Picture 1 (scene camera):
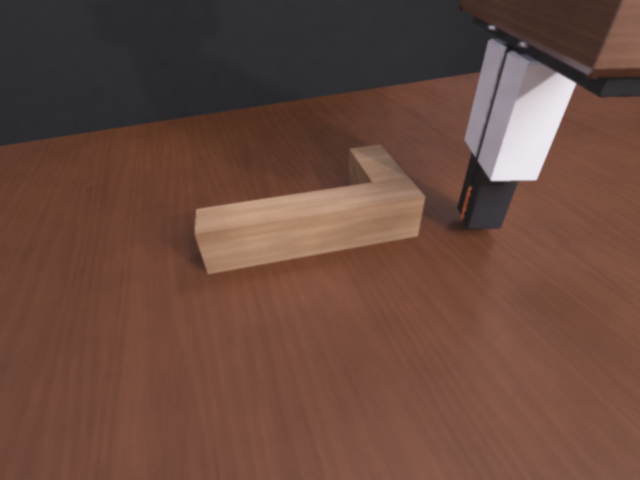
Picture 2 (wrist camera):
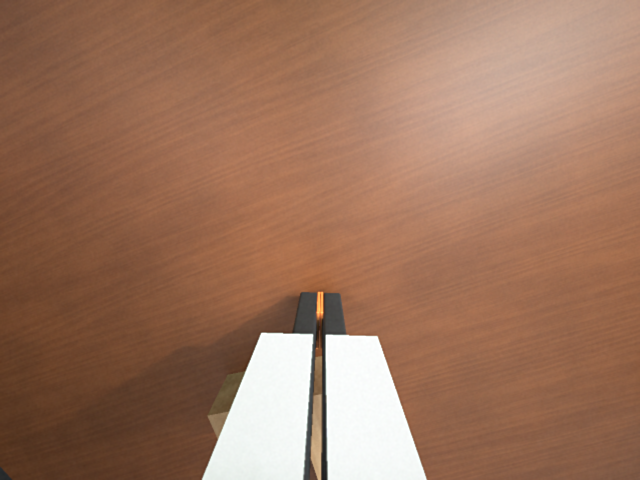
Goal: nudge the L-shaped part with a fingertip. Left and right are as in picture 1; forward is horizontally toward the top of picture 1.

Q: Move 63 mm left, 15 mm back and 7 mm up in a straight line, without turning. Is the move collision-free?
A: No
